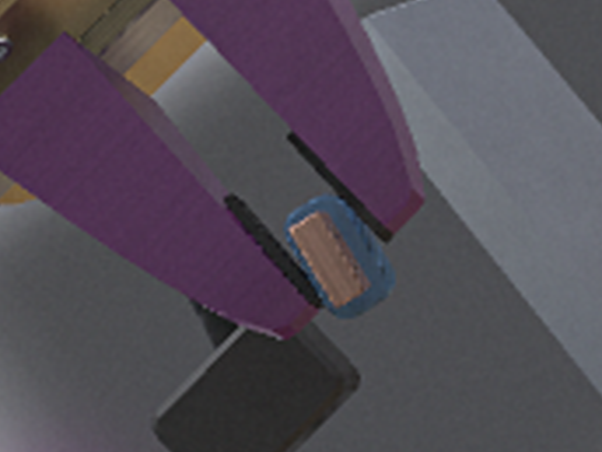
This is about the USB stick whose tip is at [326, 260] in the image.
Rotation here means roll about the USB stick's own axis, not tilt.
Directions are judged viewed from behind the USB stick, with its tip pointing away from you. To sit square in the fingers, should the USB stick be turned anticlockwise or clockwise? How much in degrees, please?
Clockwise, 13°
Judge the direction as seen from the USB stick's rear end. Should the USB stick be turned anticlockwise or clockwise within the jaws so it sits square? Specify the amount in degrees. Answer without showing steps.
Clockwise, 13°
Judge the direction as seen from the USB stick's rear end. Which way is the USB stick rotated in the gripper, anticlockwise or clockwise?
Anticlockwise
